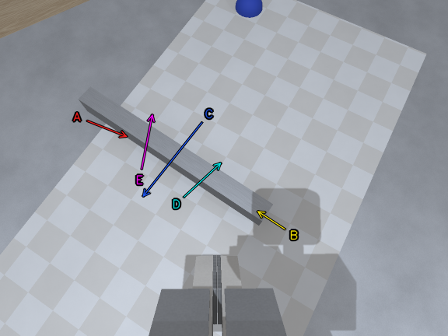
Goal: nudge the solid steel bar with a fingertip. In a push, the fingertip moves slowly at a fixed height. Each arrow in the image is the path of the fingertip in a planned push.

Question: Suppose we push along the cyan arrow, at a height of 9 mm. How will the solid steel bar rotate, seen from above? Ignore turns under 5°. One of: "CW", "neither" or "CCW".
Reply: CCW
